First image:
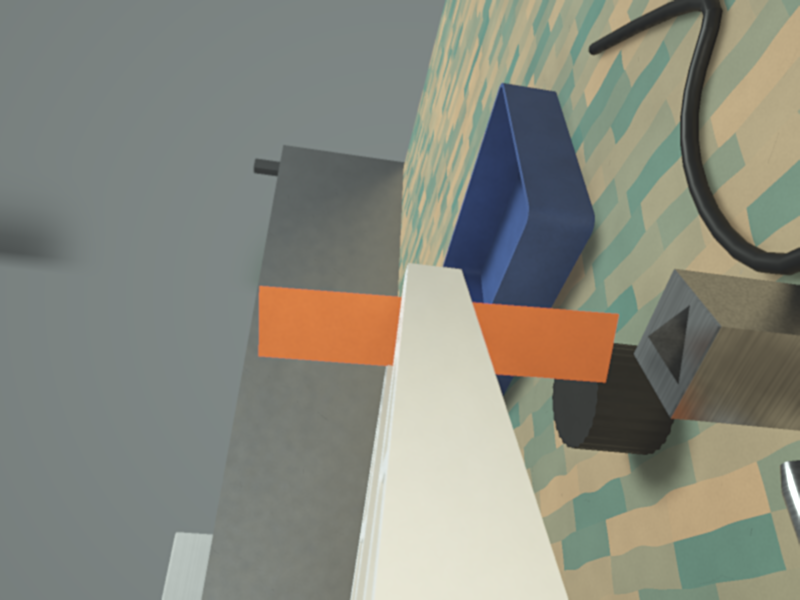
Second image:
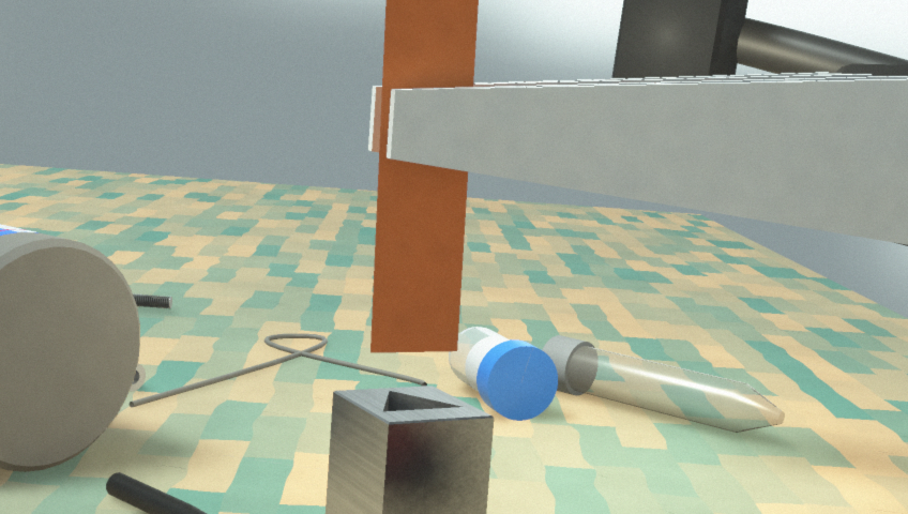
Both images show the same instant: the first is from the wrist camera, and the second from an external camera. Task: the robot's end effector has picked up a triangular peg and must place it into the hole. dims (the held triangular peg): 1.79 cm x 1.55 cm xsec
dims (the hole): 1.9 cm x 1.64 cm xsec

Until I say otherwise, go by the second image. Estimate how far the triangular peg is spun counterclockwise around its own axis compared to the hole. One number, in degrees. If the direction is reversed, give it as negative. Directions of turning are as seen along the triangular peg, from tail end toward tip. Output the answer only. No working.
-15
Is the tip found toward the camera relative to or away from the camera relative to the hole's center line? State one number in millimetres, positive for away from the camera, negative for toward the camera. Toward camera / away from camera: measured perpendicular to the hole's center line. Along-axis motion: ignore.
-6.1
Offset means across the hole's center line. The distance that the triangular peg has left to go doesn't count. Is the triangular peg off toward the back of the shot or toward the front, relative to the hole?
Toward the front
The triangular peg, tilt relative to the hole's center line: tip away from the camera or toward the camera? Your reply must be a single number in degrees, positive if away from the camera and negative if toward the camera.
+6
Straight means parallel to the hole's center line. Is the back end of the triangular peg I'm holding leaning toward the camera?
Yes.
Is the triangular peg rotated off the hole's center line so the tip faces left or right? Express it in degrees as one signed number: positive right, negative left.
+1
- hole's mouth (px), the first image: (671, 341)
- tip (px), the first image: (605, 340)
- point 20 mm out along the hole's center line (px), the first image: (592, 333)
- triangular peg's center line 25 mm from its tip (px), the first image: (505, 333)
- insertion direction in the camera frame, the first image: [0.99, 0.11, 0.12]
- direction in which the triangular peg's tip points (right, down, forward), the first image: [1.00, 0.08, 0.02]
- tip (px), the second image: (409, 344)
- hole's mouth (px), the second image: (412, 402)
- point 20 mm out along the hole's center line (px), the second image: (418, 309)
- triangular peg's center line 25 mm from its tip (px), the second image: (415, 225)
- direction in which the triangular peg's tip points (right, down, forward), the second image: [-0.06, 0.97, 0.24]
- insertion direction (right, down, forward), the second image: [-0.08, 0.99, 0.13]
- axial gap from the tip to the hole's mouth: 13.7 mm
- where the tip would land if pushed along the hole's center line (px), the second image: (404, 409)
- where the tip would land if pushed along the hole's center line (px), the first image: (656, 346)
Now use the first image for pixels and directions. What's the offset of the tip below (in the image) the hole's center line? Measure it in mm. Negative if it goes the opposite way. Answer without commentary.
+1.5
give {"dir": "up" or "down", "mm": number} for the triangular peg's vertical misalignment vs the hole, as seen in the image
{"dir": "down", "mm": 1.5}
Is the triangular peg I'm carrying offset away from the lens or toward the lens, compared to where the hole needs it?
It's offset away from the lens.
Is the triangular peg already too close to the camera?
No
